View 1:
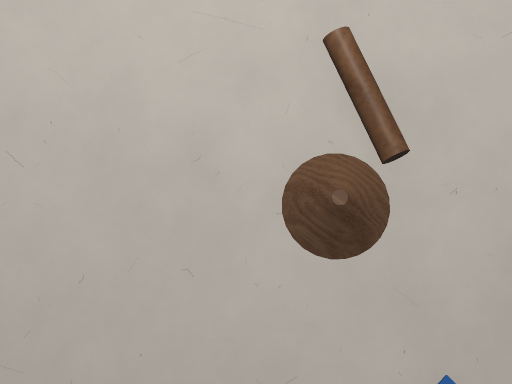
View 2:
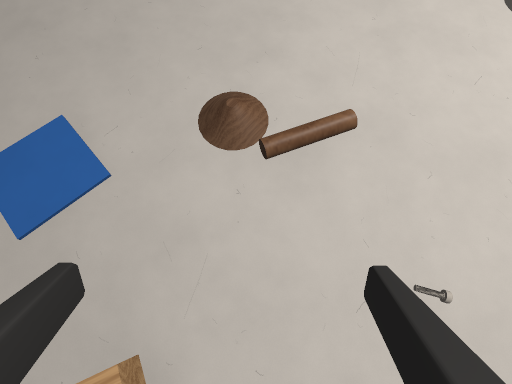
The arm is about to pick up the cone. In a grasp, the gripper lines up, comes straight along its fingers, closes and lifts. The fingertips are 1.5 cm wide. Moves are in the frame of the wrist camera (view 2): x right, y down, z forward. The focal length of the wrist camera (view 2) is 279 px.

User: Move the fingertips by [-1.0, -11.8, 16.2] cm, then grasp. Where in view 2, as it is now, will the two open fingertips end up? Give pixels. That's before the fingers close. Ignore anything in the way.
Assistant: [179, 97] and [286, 99]

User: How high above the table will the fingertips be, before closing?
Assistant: 2.1 cm

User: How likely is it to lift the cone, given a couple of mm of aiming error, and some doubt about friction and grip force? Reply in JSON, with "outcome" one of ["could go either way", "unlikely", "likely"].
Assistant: {"outcome": "unlikely"}

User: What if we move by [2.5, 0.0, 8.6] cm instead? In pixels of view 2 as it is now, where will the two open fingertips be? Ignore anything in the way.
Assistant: [201, 237] and [352, 239]

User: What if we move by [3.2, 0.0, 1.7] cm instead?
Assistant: [184, 265] and [425, 267]

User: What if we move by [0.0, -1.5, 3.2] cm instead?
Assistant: [124, 224] and [339, 226]
